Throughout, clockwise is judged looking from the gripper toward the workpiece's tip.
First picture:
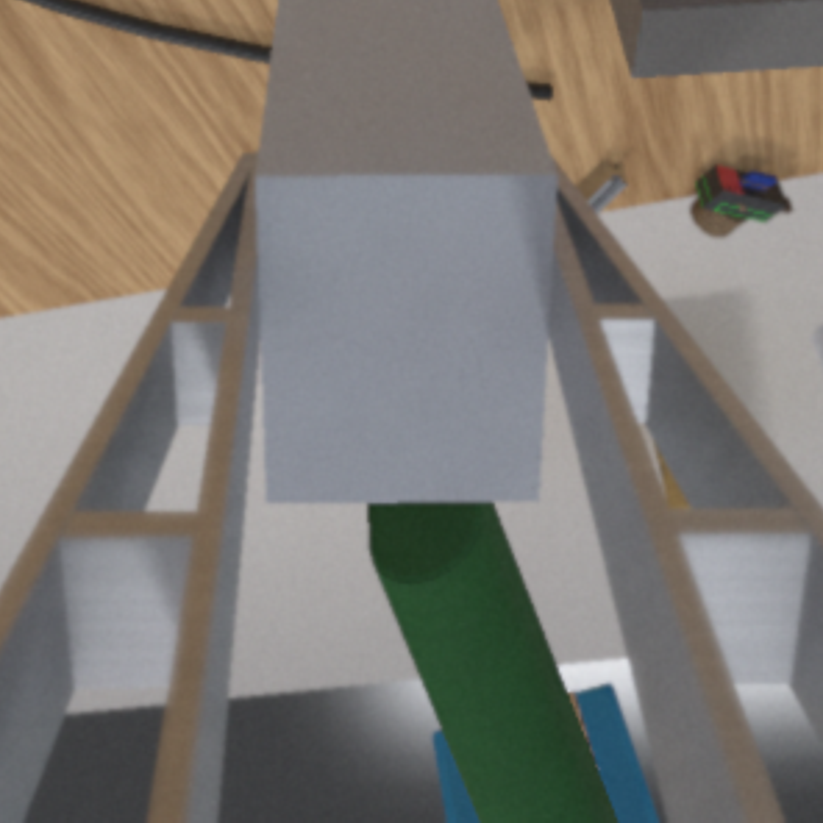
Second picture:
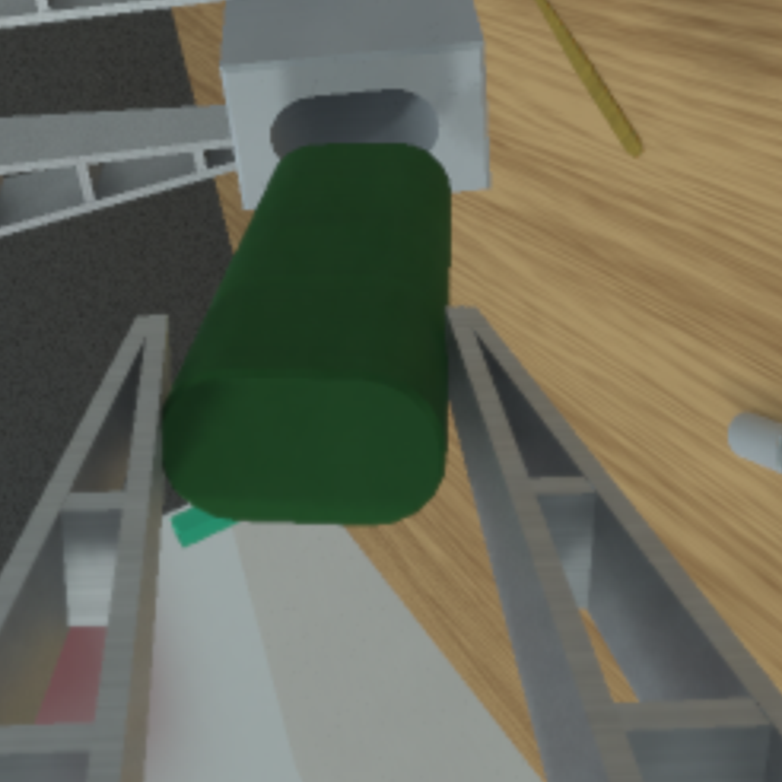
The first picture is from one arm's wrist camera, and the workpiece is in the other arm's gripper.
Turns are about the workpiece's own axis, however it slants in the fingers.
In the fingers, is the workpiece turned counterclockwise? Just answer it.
yes

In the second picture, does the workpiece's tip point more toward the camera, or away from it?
away
